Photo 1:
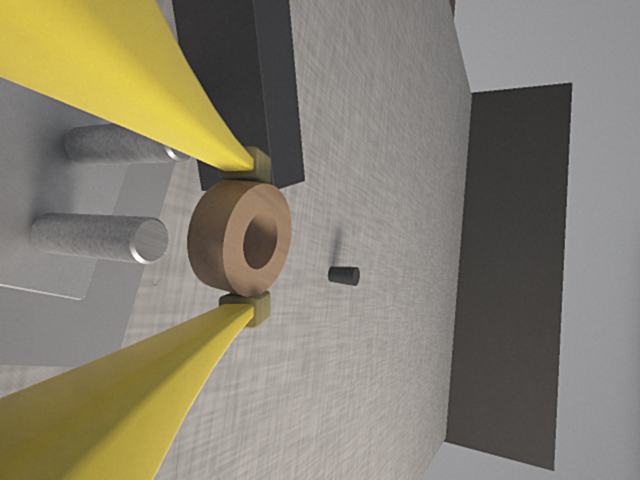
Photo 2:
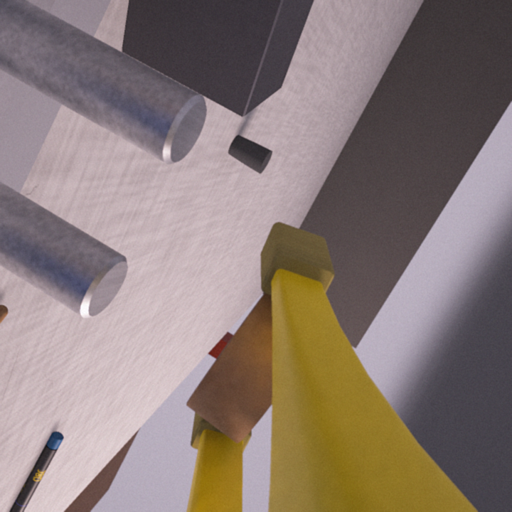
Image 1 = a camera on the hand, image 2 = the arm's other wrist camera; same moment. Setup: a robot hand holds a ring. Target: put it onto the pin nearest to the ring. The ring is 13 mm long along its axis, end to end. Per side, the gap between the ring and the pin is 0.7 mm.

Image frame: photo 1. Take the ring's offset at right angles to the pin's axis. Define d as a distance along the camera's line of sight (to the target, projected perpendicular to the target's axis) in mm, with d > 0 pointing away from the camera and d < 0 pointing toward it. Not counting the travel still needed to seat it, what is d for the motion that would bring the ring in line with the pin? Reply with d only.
-3.0

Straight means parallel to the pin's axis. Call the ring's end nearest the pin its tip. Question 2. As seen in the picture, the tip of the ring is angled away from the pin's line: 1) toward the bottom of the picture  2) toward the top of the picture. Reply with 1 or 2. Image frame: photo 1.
2

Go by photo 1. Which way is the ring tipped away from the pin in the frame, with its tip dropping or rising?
rising

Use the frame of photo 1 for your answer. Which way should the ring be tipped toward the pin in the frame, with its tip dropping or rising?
dropping

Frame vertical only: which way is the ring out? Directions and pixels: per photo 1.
Toward the top
